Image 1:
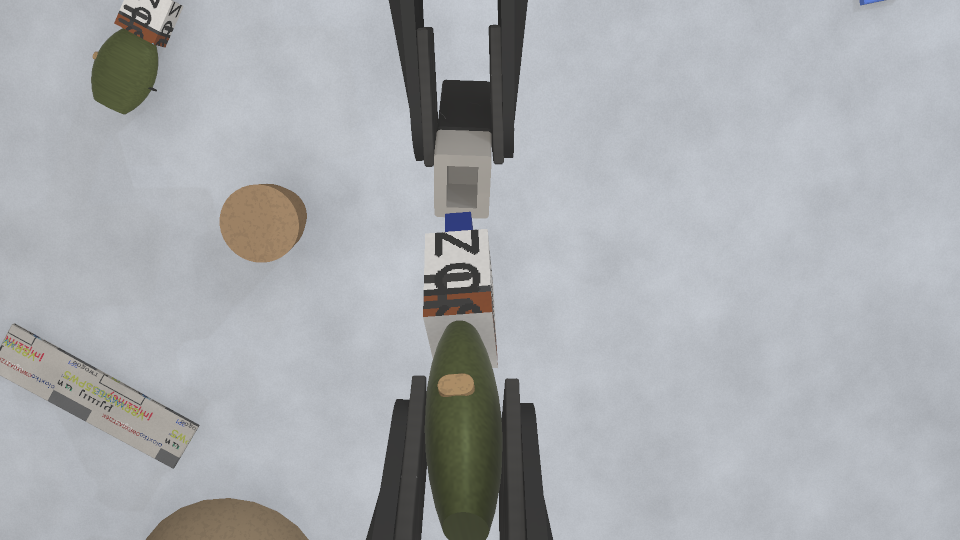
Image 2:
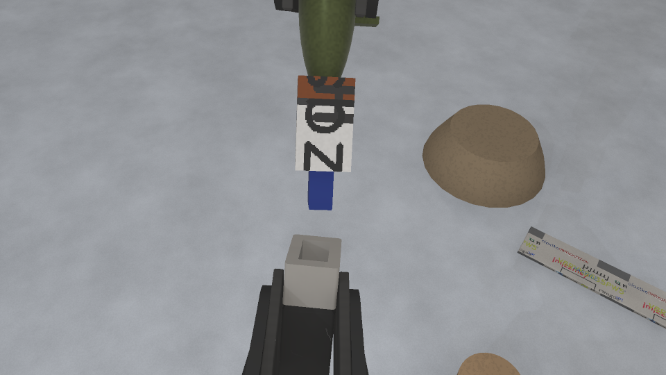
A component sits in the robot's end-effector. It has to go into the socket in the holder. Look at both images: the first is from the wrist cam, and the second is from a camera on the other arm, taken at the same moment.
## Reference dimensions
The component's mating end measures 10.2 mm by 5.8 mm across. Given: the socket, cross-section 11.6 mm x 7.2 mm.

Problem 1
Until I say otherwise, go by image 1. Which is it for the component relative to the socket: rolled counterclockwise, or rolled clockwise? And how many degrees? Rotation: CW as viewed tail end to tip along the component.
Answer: counterclockwise, 7°

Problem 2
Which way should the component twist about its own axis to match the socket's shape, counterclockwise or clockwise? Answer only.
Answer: clockwise

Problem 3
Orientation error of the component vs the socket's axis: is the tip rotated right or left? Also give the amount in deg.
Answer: left, 3°

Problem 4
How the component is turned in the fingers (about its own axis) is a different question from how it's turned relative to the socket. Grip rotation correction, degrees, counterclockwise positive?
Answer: -6°

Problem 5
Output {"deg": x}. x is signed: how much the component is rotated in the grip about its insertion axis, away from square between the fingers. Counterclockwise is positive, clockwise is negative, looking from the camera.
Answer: {"deg": 6}

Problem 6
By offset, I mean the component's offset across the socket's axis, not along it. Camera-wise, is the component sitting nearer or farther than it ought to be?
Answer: farther

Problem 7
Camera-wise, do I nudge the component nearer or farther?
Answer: nearer

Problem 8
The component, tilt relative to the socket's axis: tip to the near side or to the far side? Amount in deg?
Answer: near side, 9°

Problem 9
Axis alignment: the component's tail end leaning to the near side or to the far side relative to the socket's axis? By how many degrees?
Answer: far side, 9°
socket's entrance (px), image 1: [462, 187]
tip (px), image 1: [460, 227]
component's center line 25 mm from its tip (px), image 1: [461, 316]
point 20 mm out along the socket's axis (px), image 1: [459, 240]
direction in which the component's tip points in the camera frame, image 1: [-0.03, -0.76, 0.65]
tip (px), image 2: [319, 206]
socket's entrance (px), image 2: [315, 250]
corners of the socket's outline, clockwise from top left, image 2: [303, 239], [330, 242], [327, 262], [298, 259]
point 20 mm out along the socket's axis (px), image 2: [321, 174]
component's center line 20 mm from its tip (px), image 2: [322, 126]
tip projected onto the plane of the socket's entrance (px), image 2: [316, 244]
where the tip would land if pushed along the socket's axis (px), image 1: [461, 200]

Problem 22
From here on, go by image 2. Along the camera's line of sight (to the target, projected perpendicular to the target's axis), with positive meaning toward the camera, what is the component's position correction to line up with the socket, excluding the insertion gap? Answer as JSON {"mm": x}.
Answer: {"mm": 3.7}

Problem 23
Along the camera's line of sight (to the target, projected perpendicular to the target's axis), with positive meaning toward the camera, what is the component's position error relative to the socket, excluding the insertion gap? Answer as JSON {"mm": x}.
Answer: {"mm": -3.7}
